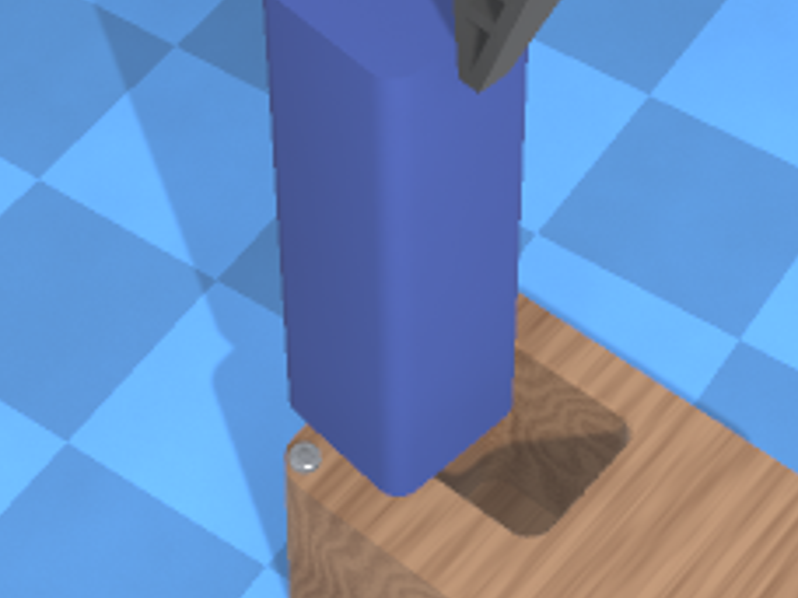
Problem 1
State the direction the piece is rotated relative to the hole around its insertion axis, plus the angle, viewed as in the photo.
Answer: clockwise, 6.9°
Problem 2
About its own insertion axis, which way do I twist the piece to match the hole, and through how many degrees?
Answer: Counterclockwise, through 6.9 degrees.
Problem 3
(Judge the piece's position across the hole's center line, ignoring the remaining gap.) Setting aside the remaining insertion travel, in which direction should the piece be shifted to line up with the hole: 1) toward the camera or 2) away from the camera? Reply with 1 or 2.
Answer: 1
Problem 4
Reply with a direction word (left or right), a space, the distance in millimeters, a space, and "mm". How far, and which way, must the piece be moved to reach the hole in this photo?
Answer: right 24.1 mm
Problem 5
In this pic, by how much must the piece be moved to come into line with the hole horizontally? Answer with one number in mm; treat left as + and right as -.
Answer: -24.1 mm
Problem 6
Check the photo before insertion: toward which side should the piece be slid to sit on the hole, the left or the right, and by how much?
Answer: The right, 24.1 mm
